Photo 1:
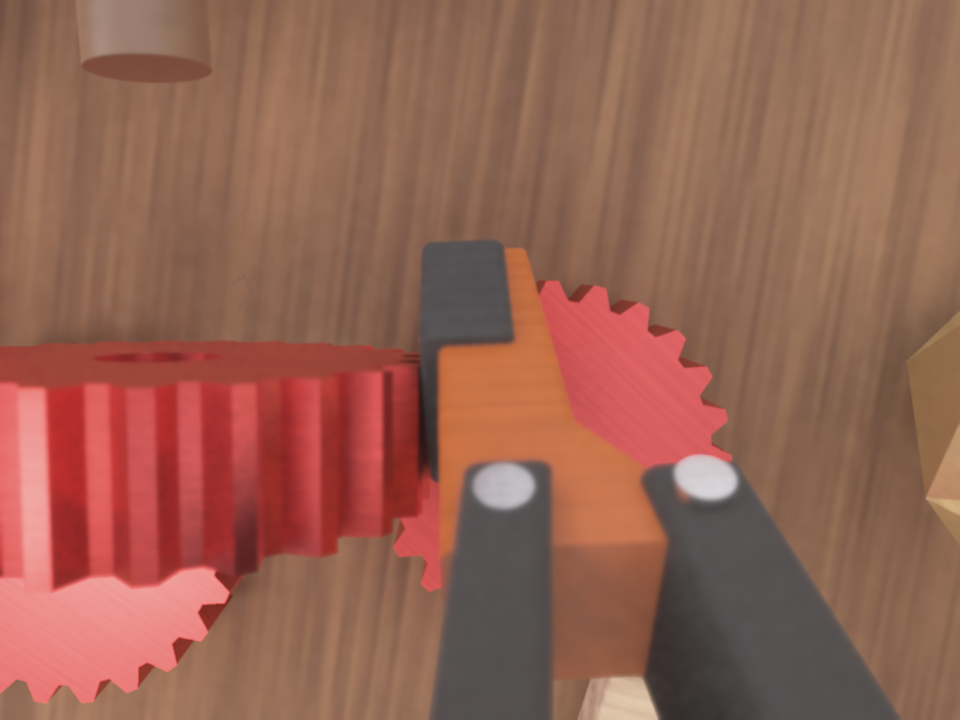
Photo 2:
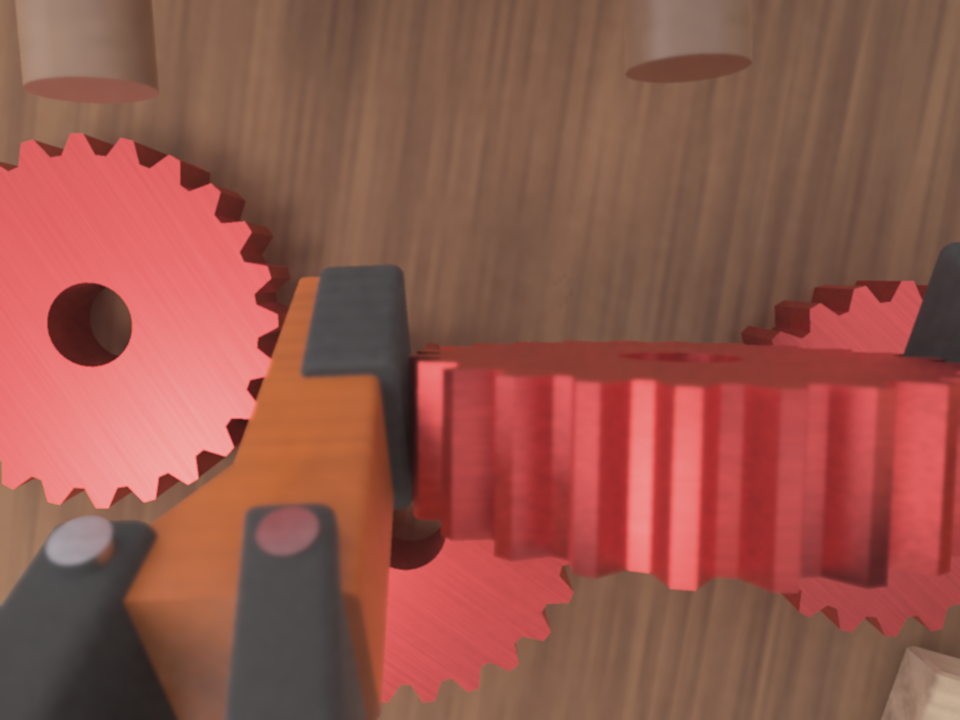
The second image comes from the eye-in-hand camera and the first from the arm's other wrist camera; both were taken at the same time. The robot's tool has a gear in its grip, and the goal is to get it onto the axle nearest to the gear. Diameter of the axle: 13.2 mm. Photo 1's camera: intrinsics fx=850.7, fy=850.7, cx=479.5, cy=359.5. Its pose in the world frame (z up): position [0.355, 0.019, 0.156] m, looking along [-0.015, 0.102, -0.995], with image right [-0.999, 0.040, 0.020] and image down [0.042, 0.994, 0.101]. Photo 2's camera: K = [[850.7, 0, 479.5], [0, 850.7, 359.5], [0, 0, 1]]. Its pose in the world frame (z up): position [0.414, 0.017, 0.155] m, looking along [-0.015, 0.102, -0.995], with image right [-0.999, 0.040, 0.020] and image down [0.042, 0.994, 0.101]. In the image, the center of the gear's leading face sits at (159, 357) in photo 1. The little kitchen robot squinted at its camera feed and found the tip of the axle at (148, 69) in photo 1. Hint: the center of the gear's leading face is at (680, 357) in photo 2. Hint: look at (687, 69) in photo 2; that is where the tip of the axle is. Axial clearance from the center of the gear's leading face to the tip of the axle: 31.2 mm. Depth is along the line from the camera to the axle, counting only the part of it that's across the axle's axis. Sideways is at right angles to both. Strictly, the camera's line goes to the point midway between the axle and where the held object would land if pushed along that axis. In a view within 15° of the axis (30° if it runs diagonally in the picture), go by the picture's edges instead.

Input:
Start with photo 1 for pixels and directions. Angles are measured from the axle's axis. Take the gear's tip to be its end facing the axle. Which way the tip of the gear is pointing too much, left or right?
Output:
It points too much to the right.
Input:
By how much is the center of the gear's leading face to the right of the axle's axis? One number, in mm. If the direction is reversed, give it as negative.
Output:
-1.2
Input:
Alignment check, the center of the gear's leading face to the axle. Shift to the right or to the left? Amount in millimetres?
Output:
right, 1.2 mm
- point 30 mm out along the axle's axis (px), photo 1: (170, 345)
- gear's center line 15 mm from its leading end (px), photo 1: (162, 489)
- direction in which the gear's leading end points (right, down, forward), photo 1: [0.01, -1.00, -0.08]
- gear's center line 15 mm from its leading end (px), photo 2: (676, 489)
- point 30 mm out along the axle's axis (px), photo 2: (691, 345)
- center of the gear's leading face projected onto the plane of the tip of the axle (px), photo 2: (676, 69)
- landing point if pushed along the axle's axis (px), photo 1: (136, 69)
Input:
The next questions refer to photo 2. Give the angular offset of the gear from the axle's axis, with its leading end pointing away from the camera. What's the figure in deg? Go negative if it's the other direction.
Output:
+2
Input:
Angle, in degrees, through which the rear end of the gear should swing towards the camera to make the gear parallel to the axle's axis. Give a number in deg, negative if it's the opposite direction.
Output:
-2
